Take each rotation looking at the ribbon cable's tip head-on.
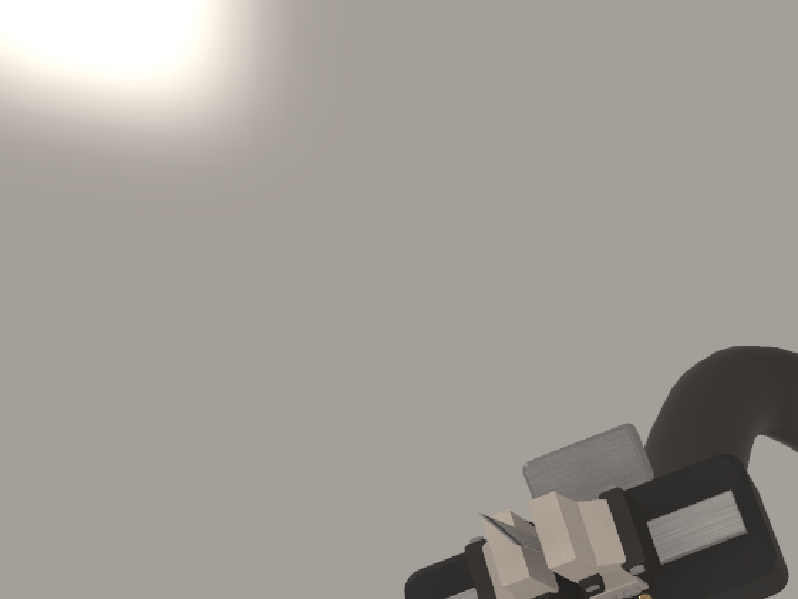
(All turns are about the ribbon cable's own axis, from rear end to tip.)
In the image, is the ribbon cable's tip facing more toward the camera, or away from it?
toward

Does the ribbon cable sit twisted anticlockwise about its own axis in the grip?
yes
